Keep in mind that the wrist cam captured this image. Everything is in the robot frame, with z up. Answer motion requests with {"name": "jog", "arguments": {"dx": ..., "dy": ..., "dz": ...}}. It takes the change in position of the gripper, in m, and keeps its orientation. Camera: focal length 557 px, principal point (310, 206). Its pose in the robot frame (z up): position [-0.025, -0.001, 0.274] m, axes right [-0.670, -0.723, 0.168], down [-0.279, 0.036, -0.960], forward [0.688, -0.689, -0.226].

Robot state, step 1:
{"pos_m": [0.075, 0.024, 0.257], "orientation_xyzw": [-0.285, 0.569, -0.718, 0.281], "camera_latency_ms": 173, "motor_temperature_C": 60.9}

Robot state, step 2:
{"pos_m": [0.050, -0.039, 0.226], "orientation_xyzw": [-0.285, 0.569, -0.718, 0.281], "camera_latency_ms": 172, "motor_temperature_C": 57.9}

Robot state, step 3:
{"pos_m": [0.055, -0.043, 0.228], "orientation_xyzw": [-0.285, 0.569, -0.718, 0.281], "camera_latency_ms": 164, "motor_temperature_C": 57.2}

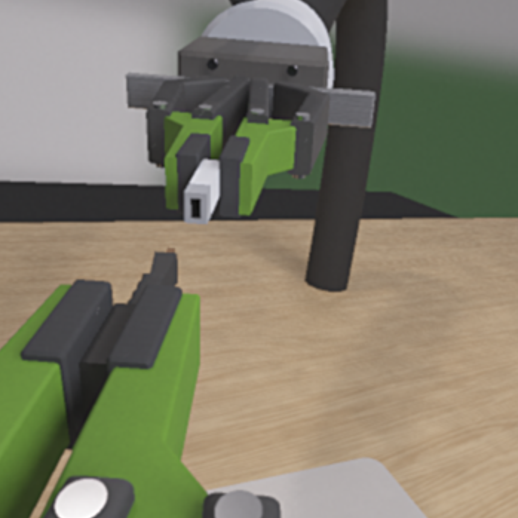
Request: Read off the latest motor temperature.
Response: 57.2 C

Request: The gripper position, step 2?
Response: [0.050, -0.039, 0.226]

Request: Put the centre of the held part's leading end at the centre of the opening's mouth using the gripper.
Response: {"name": "jog", "arguments": {"dx": 0.011, "dy": -0.011, "dz": 0.007}}

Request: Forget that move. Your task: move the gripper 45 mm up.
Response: {"name": "jog", "arguments": {"dx": 0.000, "dy": 0.000, "dz": 0.045}}
